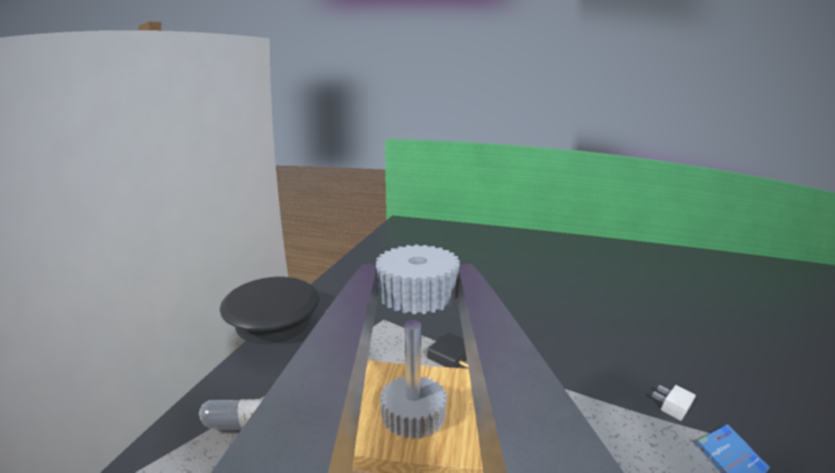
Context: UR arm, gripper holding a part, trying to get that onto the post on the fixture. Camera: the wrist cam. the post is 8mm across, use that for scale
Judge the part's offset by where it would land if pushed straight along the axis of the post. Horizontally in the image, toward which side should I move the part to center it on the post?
The left.

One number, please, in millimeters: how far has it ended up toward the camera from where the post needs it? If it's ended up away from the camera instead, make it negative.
+3 mm

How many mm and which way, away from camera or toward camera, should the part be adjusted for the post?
3 mm away from the camera.

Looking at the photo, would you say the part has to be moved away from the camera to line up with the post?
Yes
